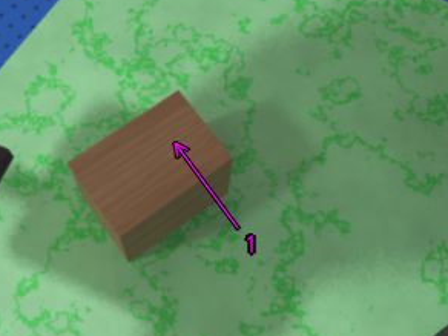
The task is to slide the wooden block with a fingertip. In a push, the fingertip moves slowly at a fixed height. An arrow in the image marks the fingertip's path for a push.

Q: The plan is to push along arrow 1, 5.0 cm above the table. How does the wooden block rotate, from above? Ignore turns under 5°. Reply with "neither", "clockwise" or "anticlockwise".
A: anticlockwise
